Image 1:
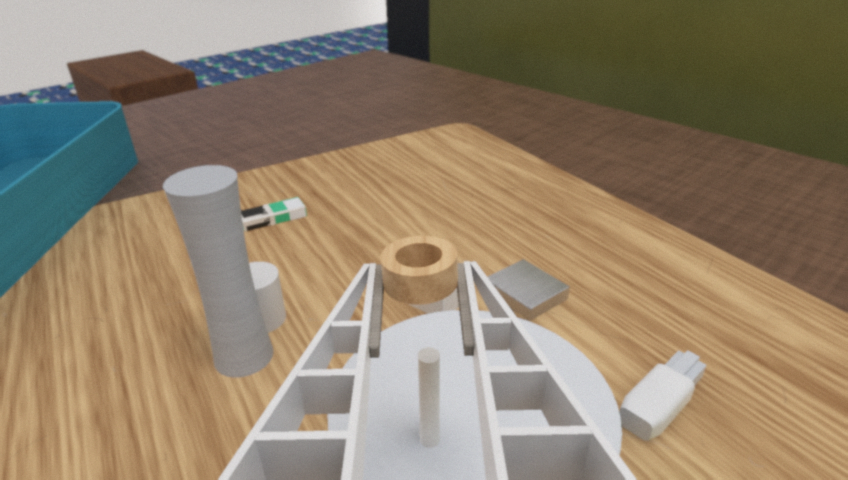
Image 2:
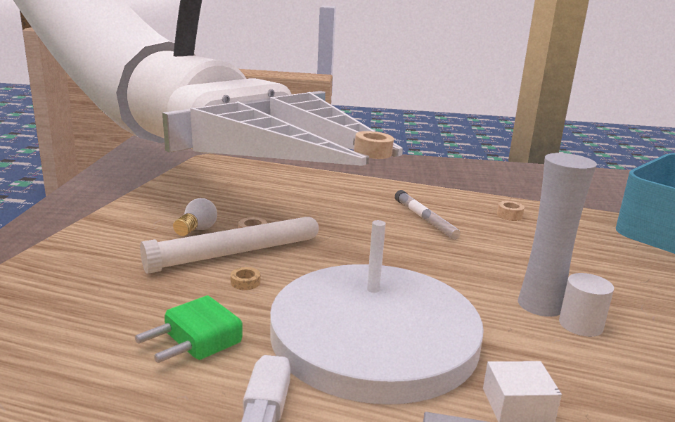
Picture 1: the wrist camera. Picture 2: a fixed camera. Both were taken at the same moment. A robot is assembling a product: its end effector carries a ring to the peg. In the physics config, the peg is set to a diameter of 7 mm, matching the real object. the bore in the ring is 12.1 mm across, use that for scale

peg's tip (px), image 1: (428, 354)
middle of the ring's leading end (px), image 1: (420, 283)
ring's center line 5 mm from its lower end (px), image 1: (419, 267)
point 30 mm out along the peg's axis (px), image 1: (428, 275)
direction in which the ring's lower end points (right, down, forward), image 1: [0.06, 0.87, 0.49]
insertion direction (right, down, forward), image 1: [0.02, 0.85, 0.52]
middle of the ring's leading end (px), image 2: (372, 152)
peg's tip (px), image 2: (378, 222)
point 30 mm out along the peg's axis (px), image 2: (383, 167)
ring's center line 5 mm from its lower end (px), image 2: (373, 143)
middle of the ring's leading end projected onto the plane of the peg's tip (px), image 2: (367, 215)
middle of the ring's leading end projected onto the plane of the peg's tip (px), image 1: (422, 379)
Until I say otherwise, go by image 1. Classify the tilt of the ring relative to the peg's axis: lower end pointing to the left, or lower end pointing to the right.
right
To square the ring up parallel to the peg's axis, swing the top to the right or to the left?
right
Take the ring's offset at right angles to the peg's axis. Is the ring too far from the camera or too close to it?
Too close to the camera, by 10.1 mm.
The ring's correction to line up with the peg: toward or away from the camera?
Away
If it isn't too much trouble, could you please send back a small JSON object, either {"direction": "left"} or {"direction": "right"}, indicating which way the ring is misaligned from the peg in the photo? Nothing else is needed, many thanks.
{"direction": "left"}
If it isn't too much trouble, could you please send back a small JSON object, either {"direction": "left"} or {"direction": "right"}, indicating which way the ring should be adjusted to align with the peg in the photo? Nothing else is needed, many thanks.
{"direction": "right"}
